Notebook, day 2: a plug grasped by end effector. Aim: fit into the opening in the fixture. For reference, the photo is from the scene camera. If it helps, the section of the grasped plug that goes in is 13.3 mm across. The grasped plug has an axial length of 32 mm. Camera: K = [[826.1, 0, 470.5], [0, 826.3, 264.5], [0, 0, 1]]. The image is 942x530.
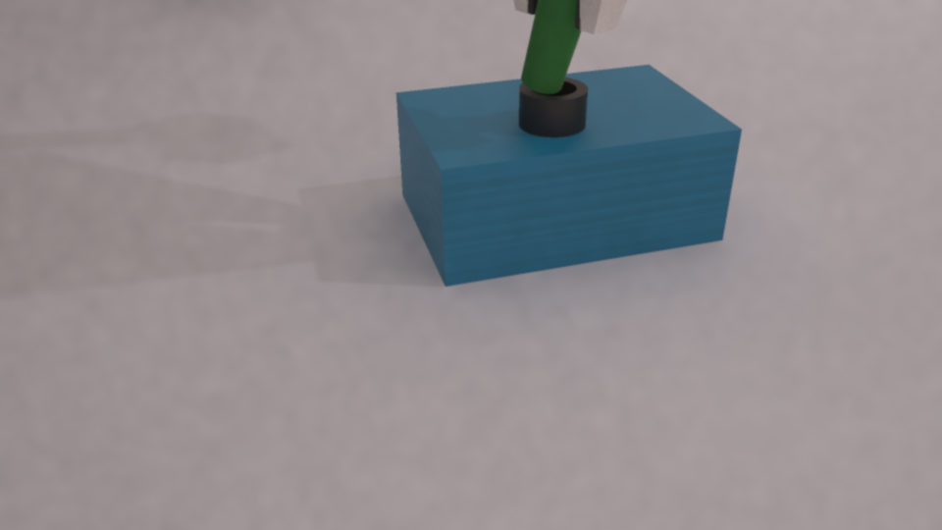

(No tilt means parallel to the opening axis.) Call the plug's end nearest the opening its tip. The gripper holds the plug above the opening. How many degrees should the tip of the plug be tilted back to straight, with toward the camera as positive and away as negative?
+13°
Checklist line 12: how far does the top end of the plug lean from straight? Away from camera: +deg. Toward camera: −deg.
-13°
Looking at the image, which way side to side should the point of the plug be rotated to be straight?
Right
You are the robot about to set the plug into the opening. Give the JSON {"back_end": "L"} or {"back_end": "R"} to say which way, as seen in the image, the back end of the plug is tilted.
{"back_end": "R"}
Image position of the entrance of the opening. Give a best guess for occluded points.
(553, 87)
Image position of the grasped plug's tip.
(541, 81)
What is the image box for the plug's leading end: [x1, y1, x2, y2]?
[521, 69, 562, 93]
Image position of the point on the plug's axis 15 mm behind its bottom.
(554, 35)
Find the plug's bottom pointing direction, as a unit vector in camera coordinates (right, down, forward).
[-0.18, 0.68, 0.71]
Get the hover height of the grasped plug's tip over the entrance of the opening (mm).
2.0
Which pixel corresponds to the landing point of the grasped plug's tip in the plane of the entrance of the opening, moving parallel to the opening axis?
(541, 88)
